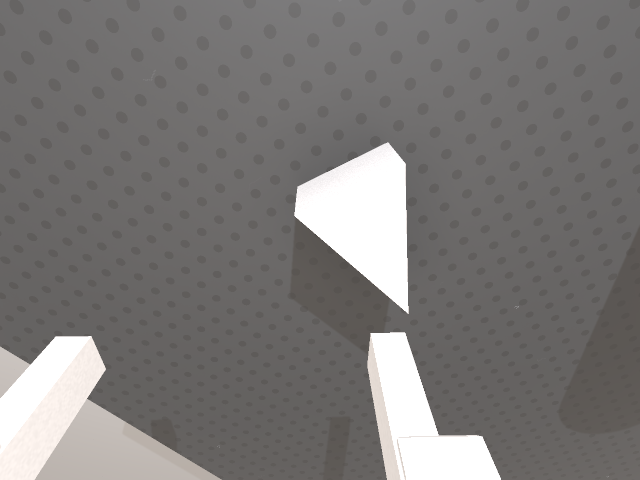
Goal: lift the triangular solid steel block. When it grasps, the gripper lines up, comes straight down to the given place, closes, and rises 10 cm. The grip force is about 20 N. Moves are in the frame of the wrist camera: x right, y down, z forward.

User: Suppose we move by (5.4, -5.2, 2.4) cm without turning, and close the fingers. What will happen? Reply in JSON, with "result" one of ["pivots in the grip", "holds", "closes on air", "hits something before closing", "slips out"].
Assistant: {"result": "holds"}

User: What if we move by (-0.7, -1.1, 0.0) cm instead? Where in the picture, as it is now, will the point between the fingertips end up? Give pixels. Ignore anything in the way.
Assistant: (215, 321)
